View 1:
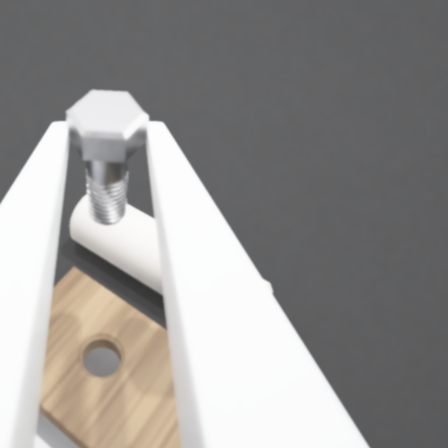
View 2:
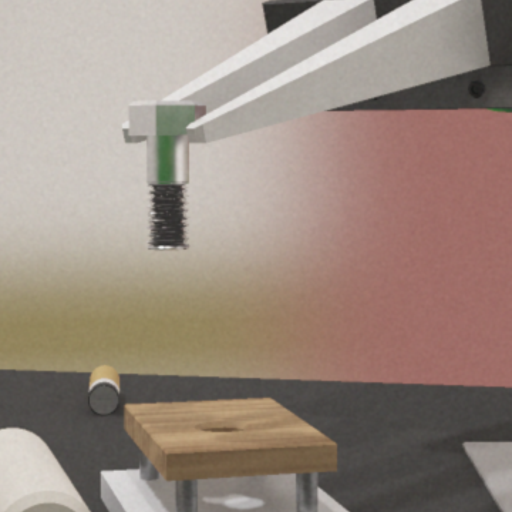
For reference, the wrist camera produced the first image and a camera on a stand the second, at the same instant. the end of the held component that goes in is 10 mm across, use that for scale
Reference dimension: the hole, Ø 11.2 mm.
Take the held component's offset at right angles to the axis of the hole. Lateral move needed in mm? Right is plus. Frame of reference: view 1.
-1.9 mm

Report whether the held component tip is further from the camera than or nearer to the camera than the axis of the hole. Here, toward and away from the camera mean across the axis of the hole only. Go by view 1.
Further

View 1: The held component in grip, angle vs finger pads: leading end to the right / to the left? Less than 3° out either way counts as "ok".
ok
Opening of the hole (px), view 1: (101, 355)
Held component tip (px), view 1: (107, 211)
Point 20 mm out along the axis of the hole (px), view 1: (100, 319)
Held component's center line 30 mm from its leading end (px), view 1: (107, 122)
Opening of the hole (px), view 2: (222, 426)
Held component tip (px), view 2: (168, 248)
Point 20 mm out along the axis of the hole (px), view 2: (222, 342)
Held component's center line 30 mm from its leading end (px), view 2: (167, 116)
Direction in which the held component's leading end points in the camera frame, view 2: [0.00, 1.00, 0.02]
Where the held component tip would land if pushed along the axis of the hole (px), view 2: (169, 437)
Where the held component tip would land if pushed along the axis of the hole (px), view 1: (107, 301)

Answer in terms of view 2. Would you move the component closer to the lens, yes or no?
No
